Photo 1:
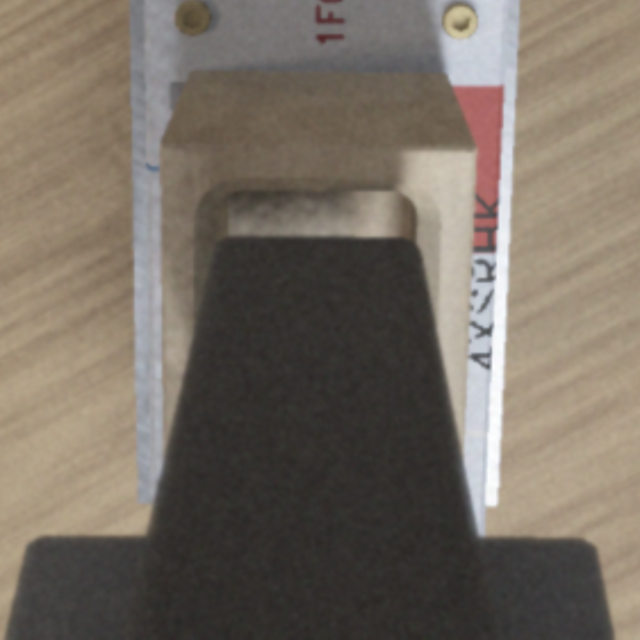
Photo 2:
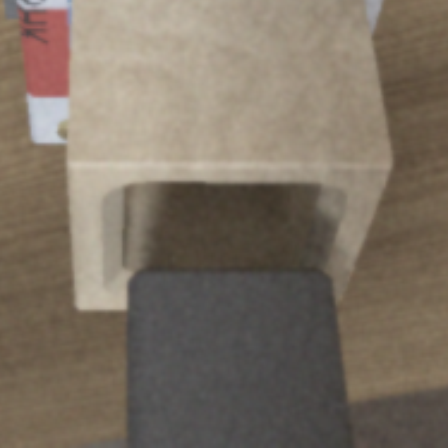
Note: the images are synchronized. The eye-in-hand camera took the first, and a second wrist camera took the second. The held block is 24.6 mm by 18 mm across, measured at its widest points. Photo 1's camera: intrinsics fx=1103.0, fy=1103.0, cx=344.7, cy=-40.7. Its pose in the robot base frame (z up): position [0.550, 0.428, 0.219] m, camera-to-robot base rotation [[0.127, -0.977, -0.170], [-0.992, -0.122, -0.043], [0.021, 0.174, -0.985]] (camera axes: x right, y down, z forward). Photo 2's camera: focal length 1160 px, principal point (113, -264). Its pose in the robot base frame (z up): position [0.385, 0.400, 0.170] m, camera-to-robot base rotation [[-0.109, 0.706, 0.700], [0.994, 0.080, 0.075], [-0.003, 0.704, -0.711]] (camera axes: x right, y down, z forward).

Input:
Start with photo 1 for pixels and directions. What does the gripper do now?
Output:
It's lined up and straight, so guide it straight in.
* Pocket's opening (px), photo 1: (316, 327)
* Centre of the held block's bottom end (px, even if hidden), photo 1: (315, 365)
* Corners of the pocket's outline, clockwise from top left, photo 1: (215, 198), (420, 200), (412, 451), (215, 450)
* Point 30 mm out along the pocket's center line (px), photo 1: (313, 556)
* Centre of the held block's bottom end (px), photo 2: (221, 313)
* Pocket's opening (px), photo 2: (217, 246)
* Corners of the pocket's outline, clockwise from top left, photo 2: (123, 191), (329, 191), (298, 294), (122, 293)
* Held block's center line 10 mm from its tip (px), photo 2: (229, 433)
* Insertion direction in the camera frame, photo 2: [0.00, -0.70, 0.71]
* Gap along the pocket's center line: 6.3 mm
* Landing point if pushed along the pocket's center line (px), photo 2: (217, 246)
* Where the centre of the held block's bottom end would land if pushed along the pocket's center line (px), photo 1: (316, 329)
